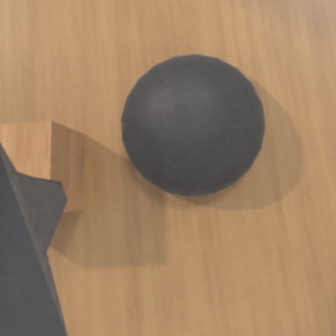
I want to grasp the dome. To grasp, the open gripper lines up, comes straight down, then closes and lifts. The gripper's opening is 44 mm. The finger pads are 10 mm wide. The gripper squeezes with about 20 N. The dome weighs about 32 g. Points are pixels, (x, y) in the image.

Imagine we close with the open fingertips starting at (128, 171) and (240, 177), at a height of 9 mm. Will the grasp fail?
Yes
